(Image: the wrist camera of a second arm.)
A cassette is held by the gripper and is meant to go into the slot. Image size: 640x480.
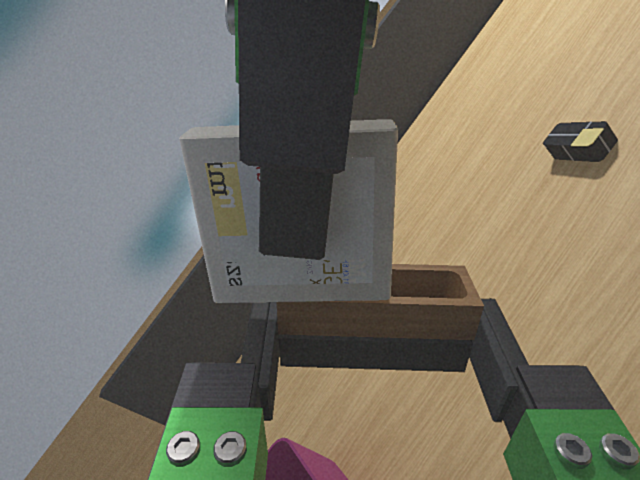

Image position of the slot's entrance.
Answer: [376, 281]
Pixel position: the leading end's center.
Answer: [302, 291]
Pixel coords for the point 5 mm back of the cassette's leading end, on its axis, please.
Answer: [300, 273]
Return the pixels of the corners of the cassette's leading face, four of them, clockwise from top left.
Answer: [221, 282], [387, 279], [391, 300], [212, 304]
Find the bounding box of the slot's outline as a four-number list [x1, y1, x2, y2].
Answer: [287, 266, 470, 298]
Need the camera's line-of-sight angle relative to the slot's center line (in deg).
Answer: 53.2
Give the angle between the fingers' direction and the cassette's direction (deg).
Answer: 7.7
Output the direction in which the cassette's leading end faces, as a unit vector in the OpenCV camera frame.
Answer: [0.05, 0.88, 0.48]
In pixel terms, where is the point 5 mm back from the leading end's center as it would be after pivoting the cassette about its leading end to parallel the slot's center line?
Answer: [302, 274]
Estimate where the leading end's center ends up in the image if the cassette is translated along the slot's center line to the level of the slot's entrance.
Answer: [302, 296]
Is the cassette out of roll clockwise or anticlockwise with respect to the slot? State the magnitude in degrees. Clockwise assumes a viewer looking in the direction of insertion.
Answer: 0.0°
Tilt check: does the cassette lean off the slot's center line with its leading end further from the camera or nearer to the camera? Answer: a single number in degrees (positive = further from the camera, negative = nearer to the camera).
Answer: -2.8
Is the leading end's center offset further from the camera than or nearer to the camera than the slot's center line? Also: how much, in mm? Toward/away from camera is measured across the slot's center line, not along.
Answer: 7.2 mm nearer
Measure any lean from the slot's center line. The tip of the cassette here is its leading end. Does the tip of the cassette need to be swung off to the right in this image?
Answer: No.
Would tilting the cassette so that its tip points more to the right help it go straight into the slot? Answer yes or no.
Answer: no
